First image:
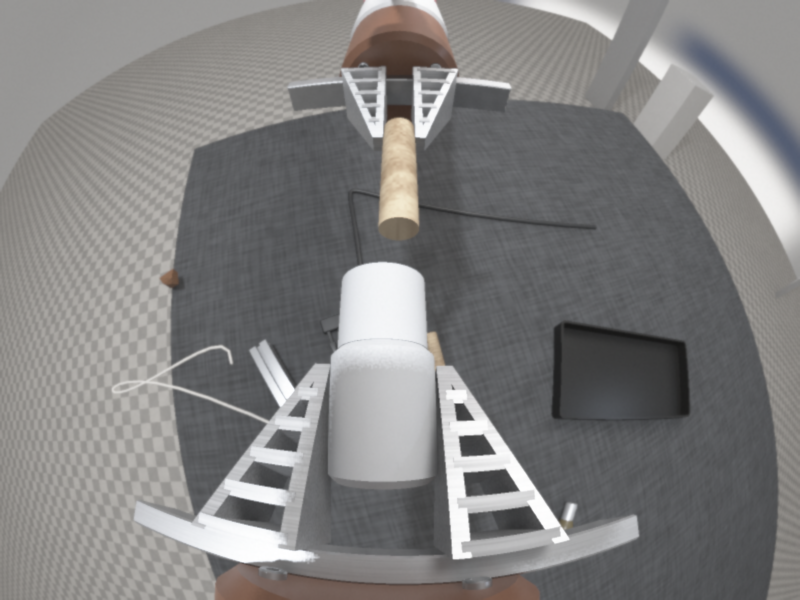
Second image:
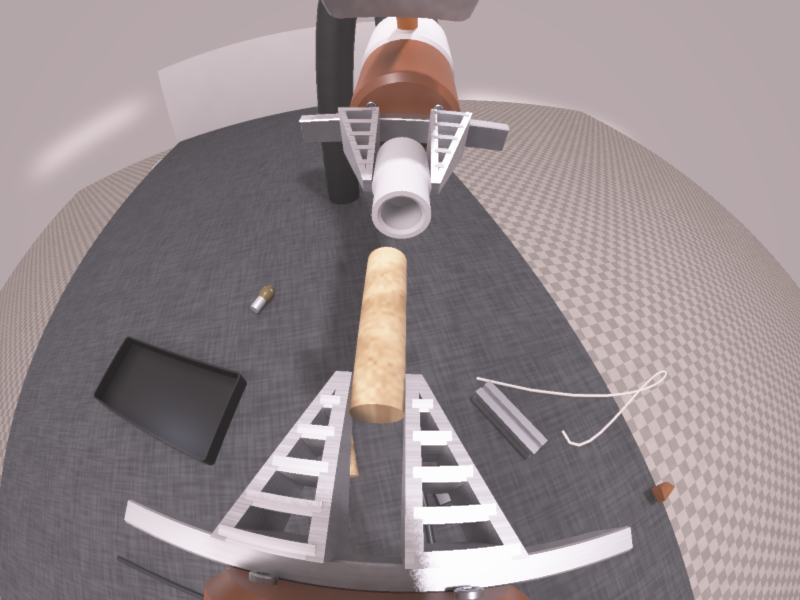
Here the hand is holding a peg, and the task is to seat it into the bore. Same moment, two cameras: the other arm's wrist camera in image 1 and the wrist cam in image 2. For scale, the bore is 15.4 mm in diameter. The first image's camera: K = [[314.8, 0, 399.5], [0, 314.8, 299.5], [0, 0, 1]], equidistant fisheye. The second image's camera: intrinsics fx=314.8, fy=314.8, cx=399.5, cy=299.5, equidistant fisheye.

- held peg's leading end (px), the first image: (398,229)
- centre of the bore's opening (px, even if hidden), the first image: (383,284)
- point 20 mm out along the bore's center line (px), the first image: (384,225)
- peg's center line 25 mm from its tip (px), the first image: (398,173)
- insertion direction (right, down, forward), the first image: [0.01, 0.91, -0.42]
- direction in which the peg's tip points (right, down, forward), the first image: [0.00, 0.92, -0.38]
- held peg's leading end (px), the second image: (387,262)
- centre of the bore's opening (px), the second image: (401,215)
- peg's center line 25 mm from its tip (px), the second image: (382,322)
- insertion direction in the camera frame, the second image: [0.01, -0.78, 0.63]
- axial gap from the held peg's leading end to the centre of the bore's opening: 21 mm
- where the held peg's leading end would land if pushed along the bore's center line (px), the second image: (389,223)
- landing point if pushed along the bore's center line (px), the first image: (399,289)
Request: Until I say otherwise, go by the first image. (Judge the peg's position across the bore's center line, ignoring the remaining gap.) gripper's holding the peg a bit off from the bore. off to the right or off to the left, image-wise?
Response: to the right
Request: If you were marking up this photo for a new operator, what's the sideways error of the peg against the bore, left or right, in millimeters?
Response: Right, 4 mm
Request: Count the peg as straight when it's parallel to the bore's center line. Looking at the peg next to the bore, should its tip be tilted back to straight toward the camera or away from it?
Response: Its tip should be tilted back toward the camera.
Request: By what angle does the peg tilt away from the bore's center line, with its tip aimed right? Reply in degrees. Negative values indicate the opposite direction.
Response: -1
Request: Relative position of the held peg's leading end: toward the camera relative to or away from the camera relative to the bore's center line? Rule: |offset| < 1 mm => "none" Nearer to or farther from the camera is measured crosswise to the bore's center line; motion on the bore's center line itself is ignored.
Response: away
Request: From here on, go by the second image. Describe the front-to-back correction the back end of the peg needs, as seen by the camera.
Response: Leaning away from the camera
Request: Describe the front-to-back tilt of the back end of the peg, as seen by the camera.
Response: Leaning toward the camera
